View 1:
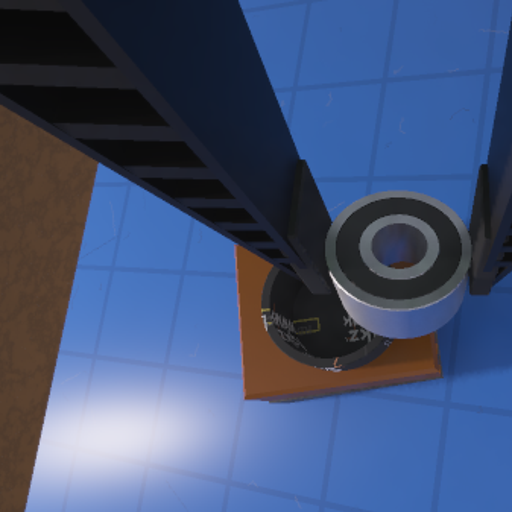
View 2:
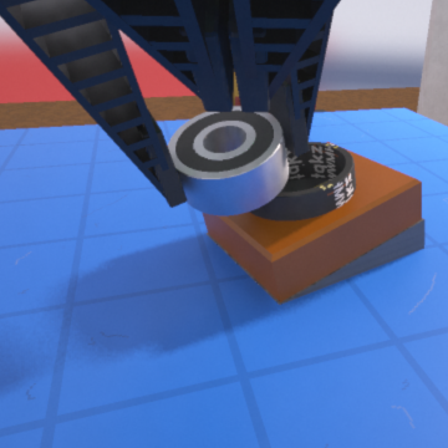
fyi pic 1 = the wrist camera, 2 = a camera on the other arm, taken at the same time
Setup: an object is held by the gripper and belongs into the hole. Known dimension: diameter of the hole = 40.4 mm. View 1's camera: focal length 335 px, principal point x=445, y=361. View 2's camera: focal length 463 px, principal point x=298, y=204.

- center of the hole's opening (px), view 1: x=329, y=298
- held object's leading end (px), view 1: x=402, y=281
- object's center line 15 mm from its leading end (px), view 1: x=400, y=249
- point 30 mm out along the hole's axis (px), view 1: x=285, y=259
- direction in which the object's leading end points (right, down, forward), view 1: [-0.07, 0.35, 0.93]
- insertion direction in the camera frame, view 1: [0.01, 0.13, 0.99]
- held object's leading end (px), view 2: x=234, y=175
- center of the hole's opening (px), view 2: x=294, y=166
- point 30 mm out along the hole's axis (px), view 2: x=283, y=92
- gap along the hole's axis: 6.4 mm
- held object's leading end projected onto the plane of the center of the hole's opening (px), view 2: x=238, y=190
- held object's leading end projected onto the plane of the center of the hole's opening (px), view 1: x=405, y=288
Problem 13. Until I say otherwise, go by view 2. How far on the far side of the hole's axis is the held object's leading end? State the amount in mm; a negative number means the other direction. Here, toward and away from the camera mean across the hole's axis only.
-11.2
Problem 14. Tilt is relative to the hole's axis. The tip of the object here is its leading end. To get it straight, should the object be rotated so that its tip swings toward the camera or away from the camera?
Toward the camera
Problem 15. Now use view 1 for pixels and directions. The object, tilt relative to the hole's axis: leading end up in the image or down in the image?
down
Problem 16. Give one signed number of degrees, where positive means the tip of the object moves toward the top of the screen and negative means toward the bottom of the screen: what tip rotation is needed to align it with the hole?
13
